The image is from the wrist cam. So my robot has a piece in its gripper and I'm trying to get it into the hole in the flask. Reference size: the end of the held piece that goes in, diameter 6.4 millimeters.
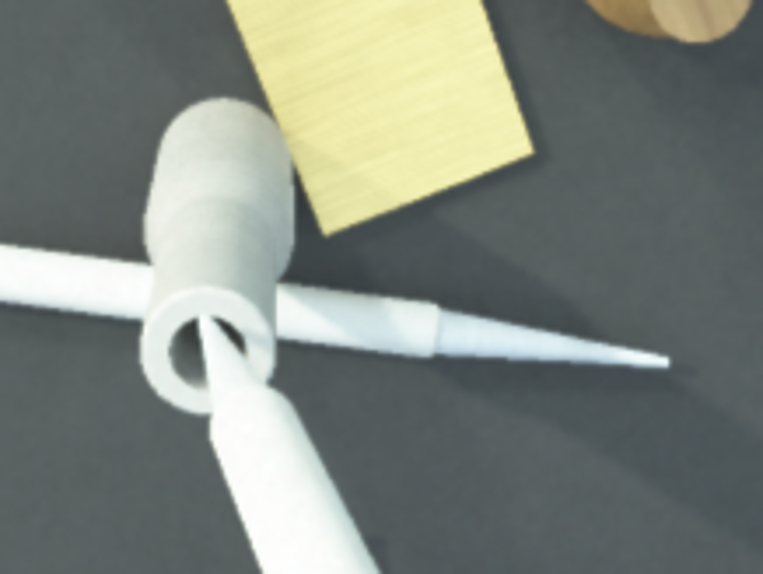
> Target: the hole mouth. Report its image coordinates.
(208, 353)
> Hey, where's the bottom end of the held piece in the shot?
(205, 320)
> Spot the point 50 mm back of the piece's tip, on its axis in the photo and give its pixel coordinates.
(280, 484)
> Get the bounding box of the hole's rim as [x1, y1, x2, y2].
[168, 315, 247, 391]
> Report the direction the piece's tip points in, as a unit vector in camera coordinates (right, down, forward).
[-0.22, -0.44, 0.87]
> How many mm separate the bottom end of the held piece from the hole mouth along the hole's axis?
2.9 mm
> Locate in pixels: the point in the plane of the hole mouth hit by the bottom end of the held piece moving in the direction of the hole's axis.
(206, 311)
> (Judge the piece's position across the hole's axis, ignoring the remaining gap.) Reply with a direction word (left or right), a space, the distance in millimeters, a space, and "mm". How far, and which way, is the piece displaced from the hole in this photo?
left 0.6 mm
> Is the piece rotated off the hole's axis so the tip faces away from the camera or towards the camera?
away
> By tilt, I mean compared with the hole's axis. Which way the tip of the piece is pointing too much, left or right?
It points too much to the left.
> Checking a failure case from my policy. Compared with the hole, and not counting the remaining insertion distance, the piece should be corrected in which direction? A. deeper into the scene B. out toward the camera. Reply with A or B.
A
